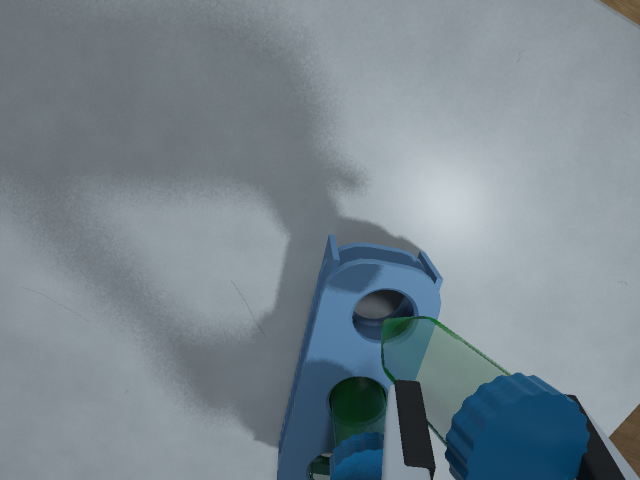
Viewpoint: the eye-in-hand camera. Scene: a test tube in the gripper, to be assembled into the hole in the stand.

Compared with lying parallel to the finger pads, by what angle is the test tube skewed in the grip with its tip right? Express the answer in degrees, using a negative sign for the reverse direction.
-18
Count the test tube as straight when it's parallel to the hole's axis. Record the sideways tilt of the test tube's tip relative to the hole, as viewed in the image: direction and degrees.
Left, 15°
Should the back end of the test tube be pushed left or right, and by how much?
Left, 15°
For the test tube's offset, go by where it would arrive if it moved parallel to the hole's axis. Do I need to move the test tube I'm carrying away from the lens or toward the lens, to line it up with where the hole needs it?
I need to move it away from the lens.
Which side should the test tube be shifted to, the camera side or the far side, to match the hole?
The far side, 11 mm.
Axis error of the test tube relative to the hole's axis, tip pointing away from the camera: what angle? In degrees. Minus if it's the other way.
5
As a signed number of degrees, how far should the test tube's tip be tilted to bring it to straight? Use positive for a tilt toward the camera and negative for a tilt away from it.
+5°
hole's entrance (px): (384, 319)
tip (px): (388, 326)
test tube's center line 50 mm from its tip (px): (458, 391)
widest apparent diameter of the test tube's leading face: 17 px
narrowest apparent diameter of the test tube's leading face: 14 px
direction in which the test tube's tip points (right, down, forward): [-0.25, -0.20, 0.95]
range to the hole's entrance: 20.6 cm
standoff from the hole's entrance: 22 mm
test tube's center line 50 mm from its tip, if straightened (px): (420, 419)
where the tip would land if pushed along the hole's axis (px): (379, 298)
